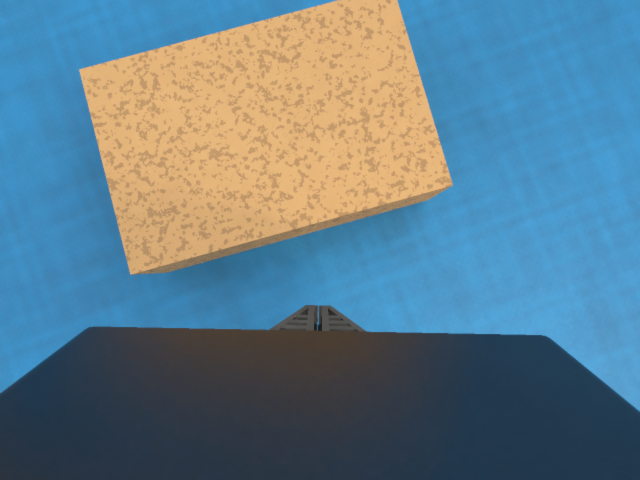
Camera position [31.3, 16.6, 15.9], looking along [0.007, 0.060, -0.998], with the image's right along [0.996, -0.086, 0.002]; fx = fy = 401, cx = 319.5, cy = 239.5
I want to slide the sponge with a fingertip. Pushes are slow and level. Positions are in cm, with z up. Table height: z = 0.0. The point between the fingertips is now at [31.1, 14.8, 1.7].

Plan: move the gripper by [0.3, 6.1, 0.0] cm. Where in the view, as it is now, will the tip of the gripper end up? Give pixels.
[311, 145]

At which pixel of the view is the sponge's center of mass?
[270, 141]

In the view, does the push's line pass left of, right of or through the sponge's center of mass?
Right of it

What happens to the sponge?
It slides, and turns counterclockwise by about 15° (seen from above).
